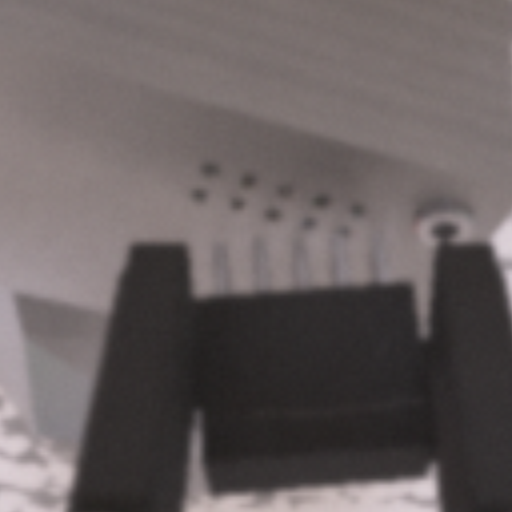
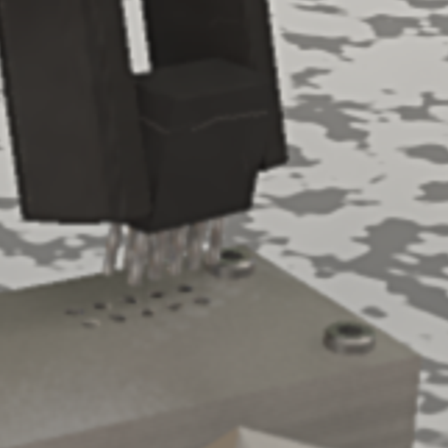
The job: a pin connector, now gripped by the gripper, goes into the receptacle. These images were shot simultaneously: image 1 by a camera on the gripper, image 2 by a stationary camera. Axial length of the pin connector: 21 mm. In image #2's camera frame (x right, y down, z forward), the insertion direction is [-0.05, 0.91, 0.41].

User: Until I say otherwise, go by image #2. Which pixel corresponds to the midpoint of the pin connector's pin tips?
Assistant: x=160, y=267
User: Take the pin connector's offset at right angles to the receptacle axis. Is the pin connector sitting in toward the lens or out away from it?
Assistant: out
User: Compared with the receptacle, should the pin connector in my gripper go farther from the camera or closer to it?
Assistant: It should go closer to the camera.
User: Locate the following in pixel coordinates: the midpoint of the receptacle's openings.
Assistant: x=137, y=305
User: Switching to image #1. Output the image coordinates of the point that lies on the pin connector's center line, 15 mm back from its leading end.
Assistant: x=313, y=400
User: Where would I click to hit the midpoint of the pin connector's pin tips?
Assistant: x=298, y=250
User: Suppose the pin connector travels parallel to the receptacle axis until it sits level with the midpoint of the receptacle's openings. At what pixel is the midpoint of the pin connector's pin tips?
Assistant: x=300, y=214
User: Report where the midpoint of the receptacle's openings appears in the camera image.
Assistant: x=279, y=204
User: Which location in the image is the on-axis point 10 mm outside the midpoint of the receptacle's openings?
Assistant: x=272, y=293
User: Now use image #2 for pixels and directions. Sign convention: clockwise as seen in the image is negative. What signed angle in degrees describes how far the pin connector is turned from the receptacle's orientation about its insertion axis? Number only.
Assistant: 20
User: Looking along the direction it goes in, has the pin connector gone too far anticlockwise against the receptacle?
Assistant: Yes
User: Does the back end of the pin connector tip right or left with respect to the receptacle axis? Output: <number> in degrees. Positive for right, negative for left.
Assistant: +7
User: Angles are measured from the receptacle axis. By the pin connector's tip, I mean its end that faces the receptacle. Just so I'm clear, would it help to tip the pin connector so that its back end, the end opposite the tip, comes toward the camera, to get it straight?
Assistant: Yes
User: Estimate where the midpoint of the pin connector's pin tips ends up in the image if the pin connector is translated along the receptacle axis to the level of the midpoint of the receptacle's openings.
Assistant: x=158, y=304
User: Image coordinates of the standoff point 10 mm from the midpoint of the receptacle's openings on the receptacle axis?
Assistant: x=142, y=219
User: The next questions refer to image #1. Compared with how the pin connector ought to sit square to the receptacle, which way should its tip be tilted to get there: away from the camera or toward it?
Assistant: Away from the camera
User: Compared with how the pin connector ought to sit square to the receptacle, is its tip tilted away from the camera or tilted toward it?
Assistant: Toward it
